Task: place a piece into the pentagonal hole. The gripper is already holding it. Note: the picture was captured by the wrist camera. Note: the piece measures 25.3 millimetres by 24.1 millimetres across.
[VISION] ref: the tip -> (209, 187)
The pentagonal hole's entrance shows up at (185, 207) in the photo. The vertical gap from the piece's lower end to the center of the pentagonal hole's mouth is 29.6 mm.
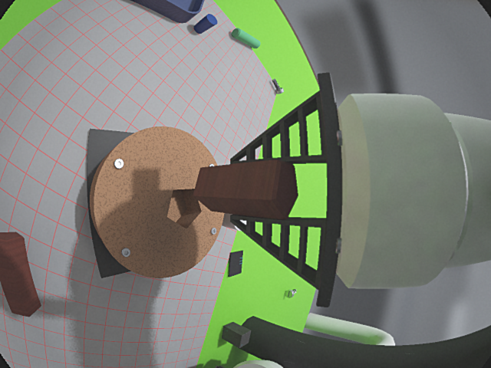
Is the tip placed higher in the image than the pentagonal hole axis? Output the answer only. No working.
yes
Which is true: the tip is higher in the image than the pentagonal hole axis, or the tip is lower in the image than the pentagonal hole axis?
higher
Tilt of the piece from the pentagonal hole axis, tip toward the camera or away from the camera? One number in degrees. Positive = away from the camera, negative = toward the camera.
0
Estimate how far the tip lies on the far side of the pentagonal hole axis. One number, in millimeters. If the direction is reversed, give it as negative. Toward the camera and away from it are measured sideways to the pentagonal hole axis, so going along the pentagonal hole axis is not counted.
-4
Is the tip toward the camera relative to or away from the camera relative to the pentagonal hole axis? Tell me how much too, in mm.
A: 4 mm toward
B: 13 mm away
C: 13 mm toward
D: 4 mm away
A
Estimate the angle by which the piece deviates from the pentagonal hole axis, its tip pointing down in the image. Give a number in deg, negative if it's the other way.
0
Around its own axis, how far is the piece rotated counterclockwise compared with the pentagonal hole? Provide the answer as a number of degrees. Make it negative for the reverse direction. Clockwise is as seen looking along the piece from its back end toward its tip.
-2
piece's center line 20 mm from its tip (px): (236, 187)
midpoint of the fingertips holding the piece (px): (232, 190)
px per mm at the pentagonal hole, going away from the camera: 1.2
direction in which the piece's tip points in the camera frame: [-0.80, 0.00, 0.60]
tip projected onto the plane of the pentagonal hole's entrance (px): (181, 187)
